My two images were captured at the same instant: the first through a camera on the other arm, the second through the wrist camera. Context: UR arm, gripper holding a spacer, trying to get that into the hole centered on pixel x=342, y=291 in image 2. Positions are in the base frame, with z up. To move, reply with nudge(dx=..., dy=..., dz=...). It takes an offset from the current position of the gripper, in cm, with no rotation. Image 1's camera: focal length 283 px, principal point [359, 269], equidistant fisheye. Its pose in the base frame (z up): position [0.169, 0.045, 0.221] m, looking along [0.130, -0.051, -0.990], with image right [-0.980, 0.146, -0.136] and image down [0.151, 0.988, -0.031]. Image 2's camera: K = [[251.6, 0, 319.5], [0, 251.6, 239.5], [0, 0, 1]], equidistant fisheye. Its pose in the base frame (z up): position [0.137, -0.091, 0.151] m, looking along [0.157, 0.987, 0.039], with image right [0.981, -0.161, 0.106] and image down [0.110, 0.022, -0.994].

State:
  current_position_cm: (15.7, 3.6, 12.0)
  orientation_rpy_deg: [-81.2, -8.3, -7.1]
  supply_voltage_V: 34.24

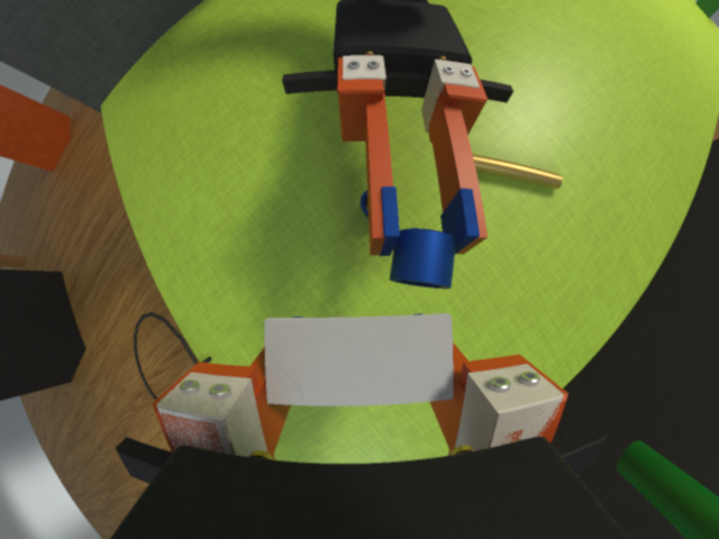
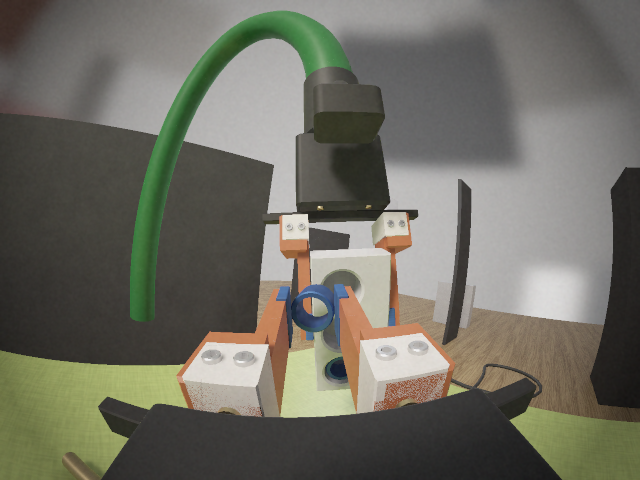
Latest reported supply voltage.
34.24 V
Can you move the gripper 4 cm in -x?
nudge(dx=-4.0, dy=0.0, dz=0.0)
